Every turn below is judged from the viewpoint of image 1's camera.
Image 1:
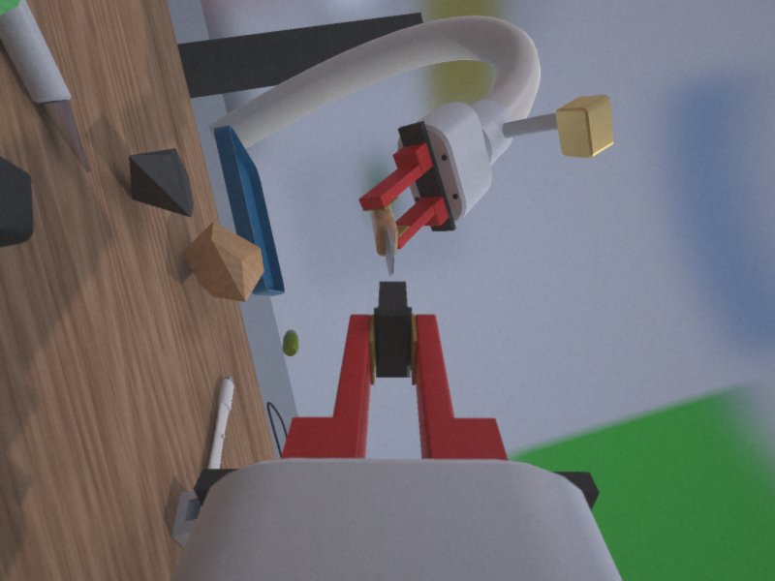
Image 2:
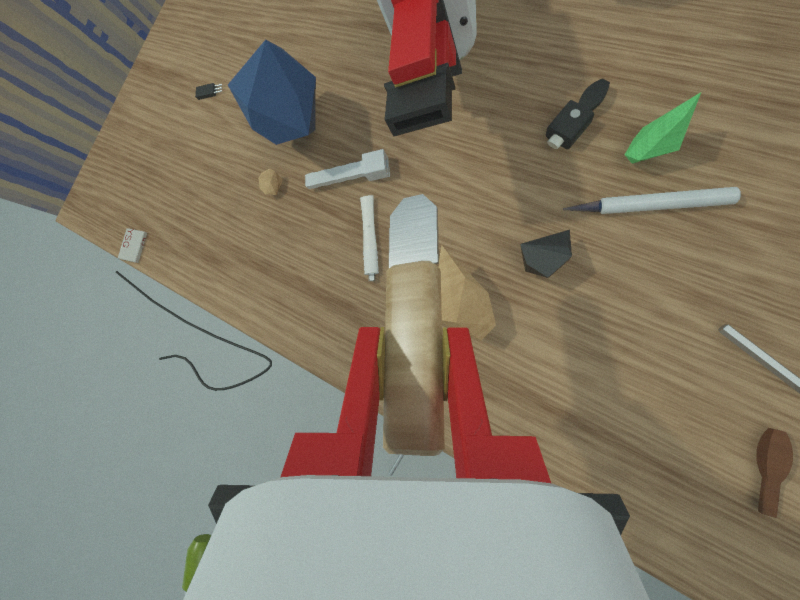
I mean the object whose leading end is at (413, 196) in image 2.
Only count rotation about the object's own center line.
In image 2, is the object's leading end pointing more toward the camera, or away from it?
Away
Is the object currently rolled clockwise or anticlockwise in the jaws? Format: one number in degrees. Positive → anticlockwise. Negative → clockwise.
-22
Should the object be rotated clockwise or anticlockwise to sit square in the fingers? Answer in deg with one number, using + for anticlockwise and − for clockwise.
22
